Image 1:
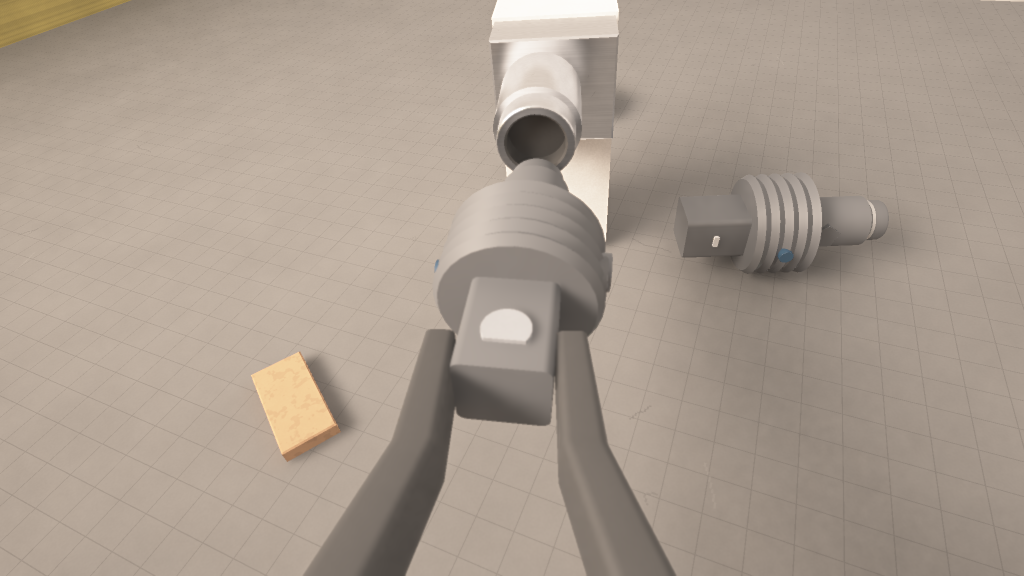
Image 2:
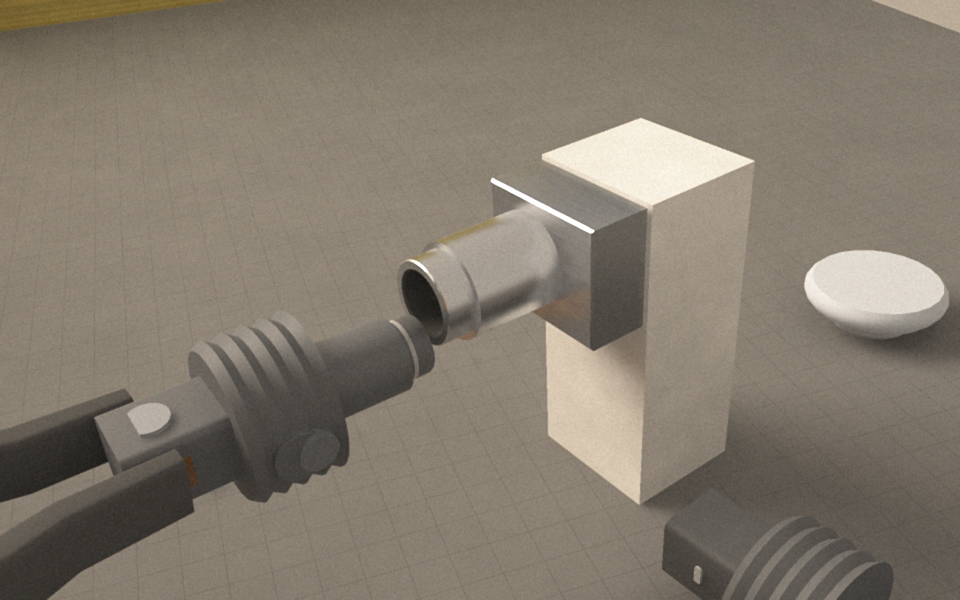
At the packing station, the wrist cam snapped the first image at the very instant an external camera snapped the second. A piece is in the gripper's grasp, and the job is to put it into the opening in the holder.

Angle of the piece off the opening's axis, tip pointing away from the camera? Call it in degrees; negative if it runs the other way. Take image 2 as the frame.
-2
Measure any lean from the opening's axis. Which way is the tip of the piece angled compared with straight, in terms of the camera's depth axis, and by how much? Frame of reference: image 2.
Toward the camera, 2°
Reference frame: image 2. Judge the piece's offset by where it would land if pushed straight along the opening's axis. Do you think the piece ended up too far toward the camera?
No
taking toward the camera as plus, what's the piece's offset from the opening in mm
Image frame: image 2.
-7.5 mm
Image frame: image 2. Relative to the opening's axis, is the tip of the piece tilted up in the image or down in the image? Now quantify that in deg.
1° down
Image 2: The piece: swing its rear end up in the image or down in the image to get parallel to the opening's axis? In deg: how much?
1° down
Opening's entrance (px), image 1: (535, 144)
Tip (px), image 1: (537, 180)
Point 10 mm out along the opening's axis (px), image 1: (534, 160)
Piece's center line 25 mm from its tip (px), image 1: (530, 225)
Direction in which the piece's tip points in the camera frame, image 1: [0.12, -0.69, 0.71]
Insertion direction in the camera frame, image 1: [0.08, -0.69, 0.72]
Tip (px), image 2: (418, 342)
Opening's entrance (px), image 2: (421, 303)
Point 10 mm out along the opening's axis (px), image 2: (392, 316)
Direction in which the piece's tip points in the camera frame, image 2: [0.82, -0.34, 0.45]
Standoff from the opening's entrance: 2.4 mm
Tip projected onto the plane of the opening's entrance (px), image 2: (425, 339)
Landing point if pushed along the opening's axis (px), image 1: (537, 177)
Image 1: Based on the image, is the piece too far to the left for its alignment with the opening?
No
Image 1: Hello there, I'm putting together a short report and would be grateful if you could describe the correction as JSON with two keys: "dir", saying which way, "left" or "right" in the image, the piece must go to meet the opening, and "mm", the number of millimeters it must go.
{"dir": "left", "mm": 1.7}
